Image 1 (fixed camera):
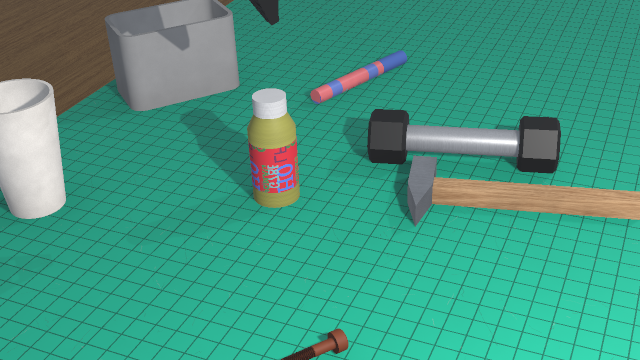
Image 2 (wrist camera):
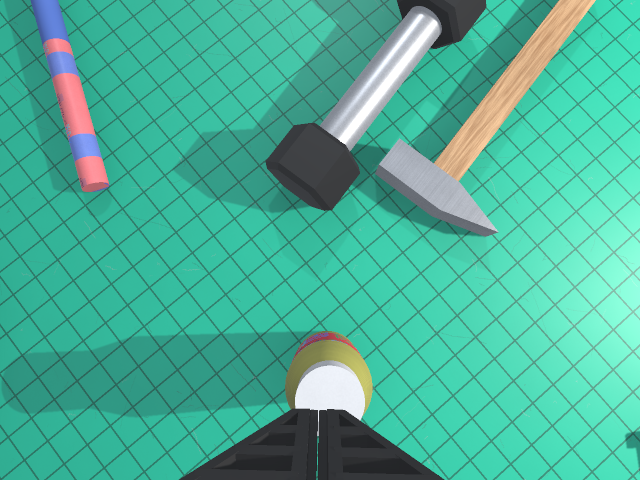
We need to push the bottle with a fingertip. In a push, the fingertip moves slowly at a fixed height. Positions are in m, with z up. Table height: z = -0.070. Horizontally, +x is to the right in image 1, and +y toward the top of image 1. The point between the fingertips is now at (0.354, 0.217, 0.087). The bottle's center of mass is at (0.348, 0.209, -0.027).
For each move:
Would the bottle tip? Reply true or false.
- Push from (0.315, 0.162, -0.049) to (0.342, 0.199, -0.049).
false
